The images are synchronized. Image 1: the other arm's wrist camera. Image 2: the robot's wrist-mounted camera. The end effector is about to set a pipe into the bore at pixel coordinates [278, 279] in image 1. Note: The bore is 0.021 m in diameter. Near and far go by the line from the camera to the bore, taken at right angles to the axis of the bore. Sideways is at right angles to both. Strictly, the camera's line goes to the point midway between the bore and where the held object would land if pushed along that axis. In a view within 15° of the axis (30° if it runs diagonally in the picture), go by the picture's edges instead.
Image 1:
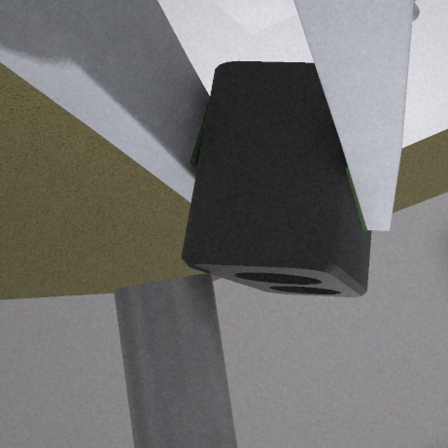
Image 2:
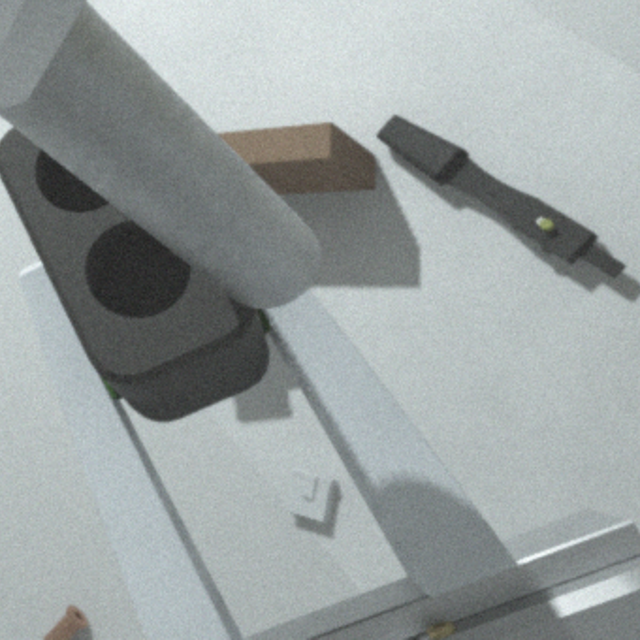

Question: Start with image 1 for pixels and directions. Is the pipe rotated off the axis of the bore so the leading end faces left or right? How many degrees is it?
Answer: 16° left

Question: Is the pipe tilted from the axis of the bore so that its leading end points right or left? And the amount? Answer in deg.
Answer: 16° left

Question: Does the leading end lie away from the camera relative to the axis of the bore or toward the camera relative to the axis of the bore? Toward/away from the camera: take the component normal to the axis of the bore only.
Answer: Toward

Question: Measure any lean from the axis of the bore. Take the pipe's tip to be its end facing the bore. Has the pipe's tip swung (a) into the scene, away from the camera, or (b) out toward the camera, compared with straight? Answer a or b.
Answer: b

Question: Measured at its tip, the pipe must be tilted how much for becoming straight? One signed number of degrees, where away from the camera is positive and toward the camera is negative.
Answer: +4°

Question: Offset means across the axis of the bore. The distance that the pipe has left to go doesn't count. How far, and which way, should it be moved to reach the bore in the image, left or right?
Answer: 24.6 mm right

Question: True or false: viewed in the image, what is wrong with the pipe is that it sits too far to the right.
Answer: False
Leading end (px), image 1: (164, 281)
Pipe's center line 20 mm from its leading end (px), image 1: (177, 371)
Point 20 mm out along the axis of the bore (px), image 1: (268, 364)
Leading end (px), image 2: (266, 260)
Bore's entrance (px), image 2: (136, 268)
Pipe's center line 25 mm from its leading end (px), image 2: (213, 212)
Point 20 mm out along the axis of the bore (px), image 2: (118, 237)
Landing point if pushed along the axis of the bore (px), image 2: (267, 264)
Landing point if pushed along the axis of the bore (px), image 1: (167, 268)
